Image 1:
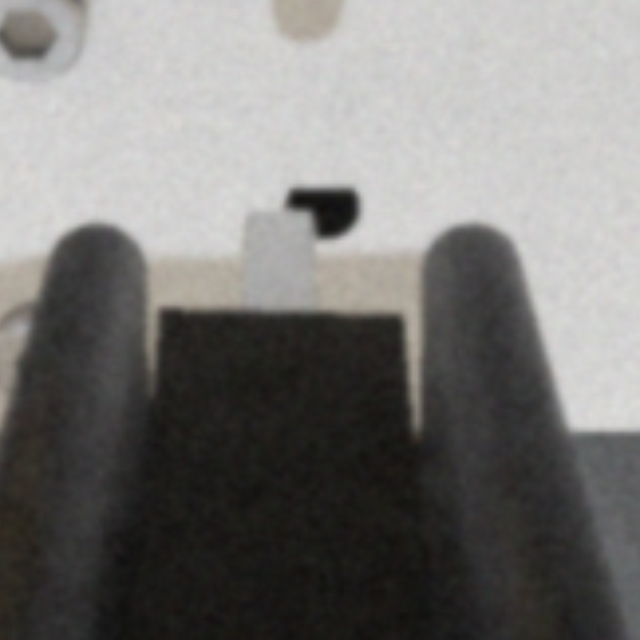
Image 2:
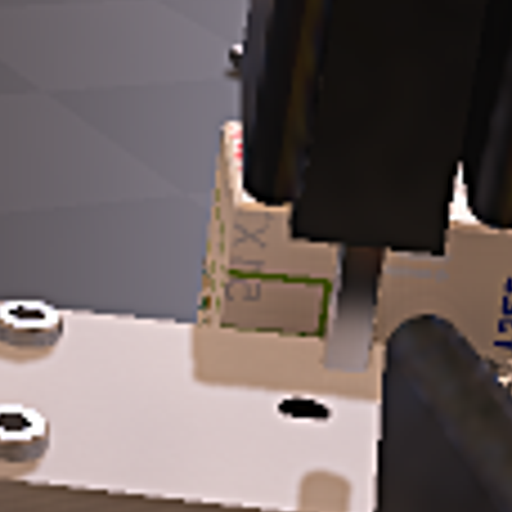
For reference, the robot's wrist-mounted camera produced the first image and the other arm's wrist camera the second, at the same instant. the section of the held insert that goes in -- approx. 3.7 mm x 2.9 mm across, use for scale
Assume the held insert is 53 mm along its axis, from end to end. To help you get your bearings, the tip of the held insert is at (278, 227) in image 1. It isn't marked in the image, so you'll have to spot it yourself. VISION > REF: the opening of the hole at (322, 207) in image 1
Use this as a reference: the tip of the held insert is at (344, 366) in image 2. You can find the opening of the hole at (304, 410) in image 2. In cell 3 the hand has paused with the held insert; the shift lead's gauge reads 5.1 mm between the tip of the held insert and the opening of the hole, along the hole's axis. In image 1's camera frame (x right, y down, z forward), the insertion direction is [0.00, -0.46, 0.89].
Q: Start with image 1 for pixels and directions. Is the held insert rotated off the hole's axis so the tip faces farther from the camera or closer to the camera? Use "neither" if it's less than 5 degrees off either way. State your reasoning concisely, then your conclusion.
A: Tip at (278, 227)
30 mm back along its center line: (283, 610)
If it were straight, that would be at (276, 612)
The difference has a component of 2.5 px closer to the camera
At about 20.01 px/mm, that's 2.5 / 20.01 = 0.1 mm
Its rear end leans asin(0.1 / 30) = 0° that way
Answer: neither
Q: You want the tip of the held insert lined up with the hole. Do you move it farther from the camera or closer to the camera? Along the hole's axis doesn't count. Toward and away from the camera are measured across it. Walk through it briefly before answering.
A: Image 1: tip at (278, 227), hole at (322, 207)
Image 2: tip at (344, 366), hole at (304, 410)
Let g be the gap along the axis, d the offset away from image 1's camera, and s the offset to the right in image 1
s ≈ -2.3 mm
In image 1 it looks 0.9 mm out along the axis: 0.5 g + 0.87 d + 0.02 s = 0.9
In image 2 it looks 3.9 mm out along the axis: 0.9 g + 0.44 d - 0.06 s = 3.9
Solving: g = 5.1 mm, d = -1.8 mm
Answer: Farther
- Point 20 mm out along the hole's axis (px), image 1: (328, 428)
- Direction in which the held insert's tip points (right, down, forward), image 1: [-0.01, -0.45, 0.89]
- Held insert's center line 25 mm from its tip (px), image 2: (391, 59)
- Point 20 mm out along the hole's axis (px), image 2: (341, 176)
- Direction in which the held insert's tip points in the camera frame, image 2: [-0.06, 0.93, 0.38]
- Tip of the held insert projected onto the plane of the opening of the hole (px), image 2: (335, 424)
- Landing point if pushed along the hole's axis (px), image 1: (278, 178)
